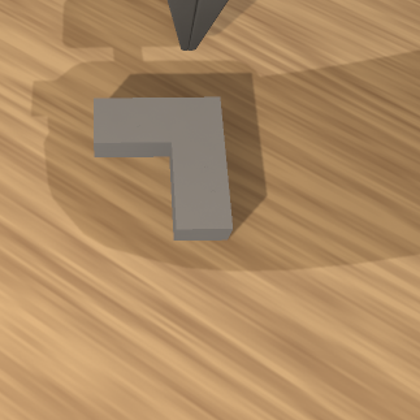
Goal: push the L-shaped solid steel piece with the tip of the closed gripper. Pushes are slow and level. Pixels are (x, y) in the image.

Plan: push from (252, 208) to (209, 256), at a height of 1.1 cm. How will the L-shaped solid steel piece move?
It slides, and turns clockwise by about 10° (seen from above).
